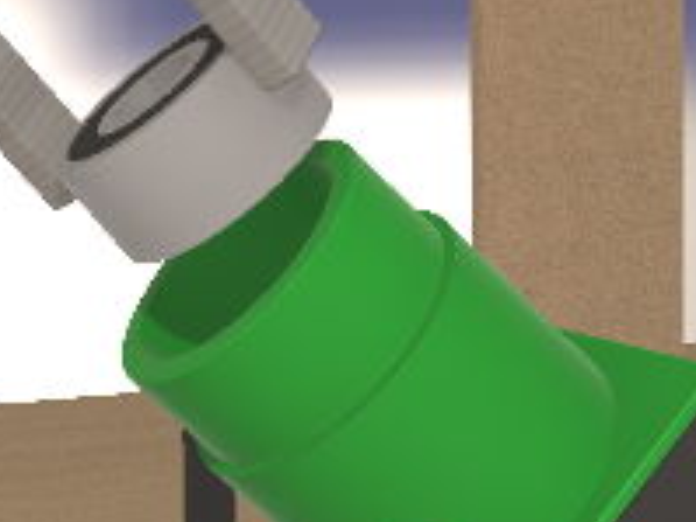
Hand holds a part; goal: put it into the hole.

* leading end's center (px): (227, 175)
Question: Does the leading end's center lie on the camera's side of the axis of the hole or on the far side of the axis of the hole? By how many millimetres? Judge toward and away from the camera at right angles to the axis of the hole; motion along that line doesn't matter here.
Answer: far side, 5.8 mm
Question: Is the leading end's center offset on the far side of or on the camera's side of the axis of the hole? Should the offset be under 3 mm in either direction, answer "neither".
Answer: far side
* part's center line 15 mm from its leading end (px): (166, 104)
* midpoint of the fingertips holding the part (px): (181, 125)
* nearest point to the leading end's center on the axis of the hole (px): (197, 224)
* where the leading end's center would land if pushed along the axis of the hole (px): (261, 207)
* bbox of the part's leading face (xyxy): [127, 90, 331, 264]
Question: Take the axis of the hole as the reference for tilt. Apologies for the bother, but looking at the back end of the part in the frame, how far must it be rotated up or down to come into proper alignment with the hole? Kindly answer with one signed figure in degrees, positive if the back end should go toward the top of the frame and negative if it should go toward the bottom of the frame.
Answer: -6°
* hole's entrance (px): (231, 256)
